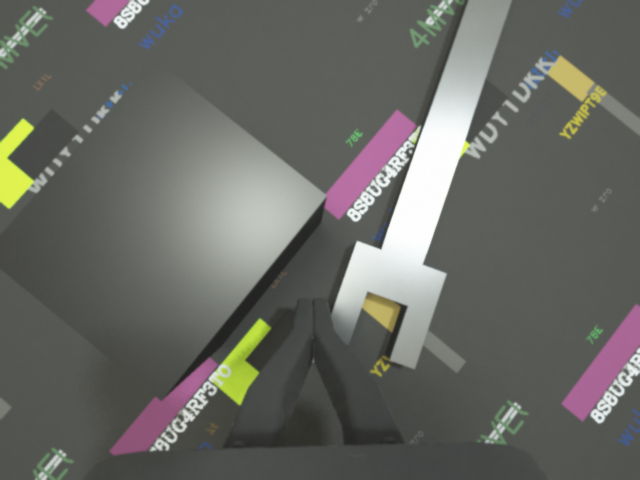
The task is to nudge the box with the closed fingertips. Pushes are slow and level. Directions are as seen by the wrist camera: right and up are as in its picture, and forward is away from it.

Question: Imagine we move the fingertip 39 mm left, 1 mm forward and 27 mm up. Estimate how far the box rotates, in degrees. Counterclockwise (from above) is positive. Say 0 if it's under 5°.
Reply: 0

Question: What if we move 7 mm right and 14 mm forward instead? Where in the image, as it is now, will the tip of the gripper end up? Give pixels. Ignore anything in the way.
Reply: [325, 308]

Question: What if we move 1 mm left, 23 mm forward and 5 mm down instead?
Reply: [312, 313]

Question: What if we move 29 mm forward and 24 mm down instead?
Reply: [313, 344]
